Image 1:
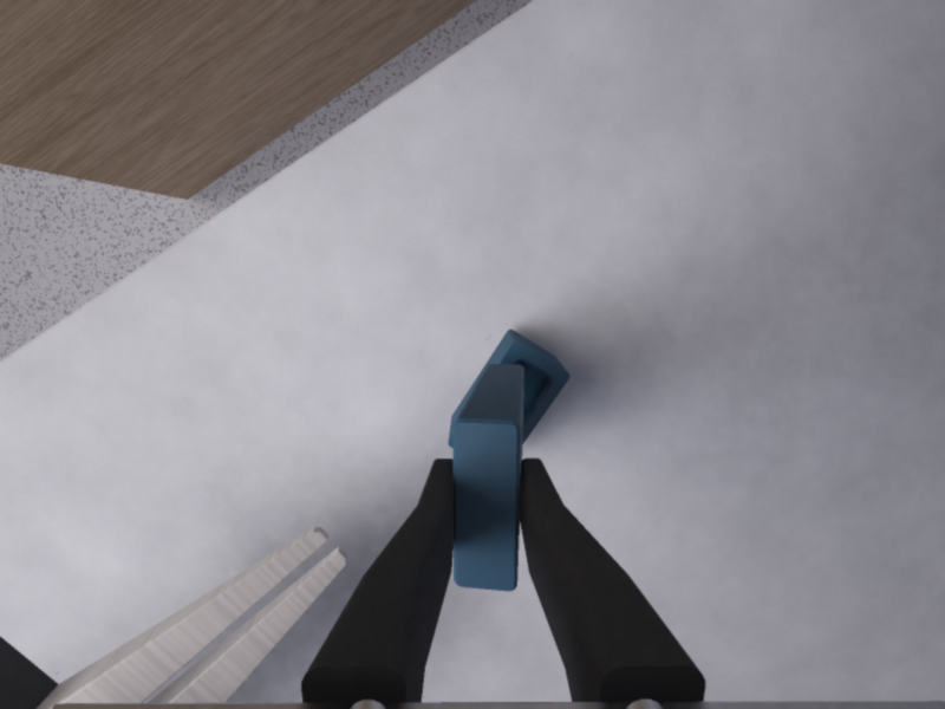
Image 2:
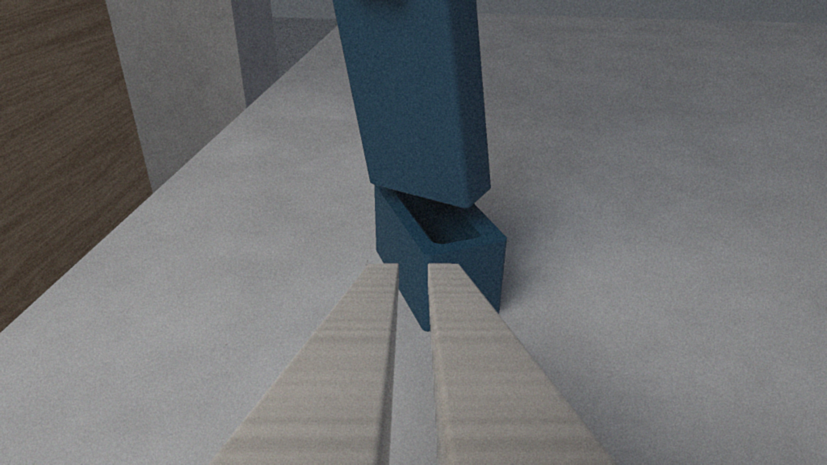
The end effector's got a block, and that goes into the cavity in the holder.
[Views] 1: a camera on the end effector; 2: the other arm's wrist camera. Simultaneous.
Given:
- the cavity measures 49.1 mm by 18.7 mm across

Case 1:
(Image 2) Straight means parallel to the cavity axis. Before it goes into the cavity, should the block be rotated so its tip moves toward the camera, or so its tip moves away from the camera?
It should be rotated so its tip moves toward the camera.
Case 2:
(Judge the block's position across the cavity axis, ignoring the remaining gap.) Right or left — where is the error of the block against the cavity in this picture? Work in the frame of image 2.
Left
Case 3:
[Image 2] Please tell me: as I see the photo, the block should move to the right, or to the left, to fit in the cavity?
To the right
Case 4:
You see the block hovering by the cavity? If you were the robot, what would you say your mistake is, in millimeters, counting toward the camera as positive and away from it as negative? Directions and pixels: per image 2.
+1.1 mm
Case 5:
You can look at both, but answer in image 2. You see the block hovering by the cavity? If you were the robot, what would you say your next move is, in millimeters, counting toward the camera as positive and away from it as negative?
-1.1 mm
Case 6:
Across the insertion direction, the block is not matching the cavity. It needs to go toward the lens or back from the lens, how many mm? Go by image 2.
Back from the lens, 1.1 mm.
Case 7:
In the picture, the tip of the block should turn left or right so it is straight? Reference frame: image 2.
left
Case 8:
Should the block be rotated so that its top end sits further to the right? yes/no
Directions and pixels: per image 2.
yes
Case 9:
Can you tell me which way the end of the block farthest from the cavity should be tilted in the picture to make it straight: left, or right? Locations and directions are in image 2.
Right
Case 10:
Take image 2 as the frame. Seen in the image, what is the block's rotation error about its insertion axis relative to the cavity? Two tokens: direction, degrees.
anticlockwise 32
